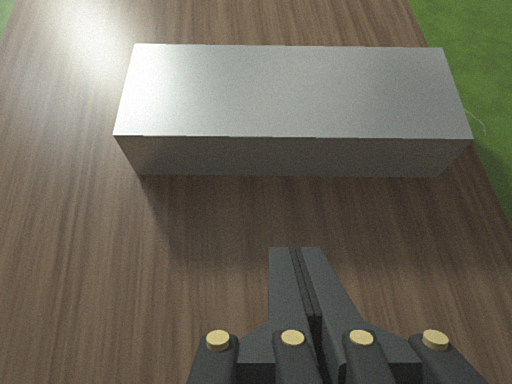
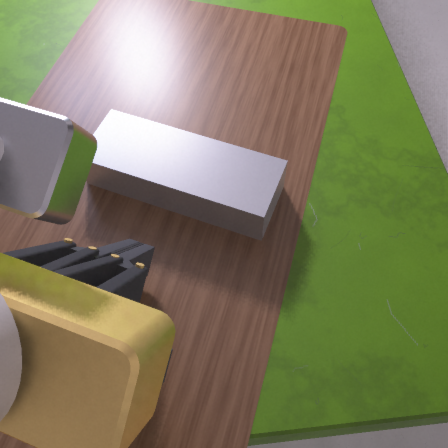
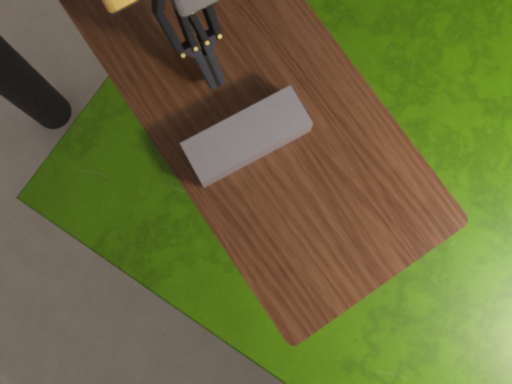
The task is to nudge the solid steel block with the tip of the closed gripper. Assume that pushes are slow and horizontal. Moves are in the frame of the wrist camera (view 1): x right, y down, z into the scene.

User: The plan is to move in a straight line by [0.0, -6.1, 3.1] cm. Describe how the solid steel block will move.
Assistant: It slides along with almost no turn.

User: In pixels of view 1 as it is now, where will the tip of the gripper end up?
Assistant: [286, 123]

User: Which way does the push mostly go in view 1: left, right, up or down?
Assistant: up

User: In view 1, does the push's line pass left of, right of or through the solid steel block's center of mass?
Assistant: Through it
